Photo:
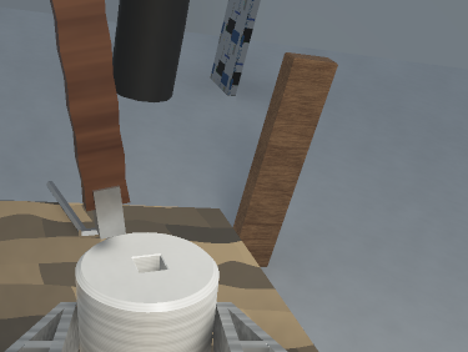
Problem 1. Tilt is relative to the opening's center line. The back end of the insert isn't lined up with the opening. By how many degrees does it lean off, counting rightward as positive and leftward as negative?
-6.5°
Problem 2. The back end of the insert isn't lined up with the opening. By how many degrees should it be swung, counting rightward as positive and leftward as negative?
+6.5°
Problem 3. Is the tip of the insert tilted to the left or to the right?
The tip is tilted to the right.
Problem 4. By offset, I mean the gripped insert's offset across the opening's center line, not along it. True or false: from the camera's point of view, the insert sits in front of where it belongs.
False
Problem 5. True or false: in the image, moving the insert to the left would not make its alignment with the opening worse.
False
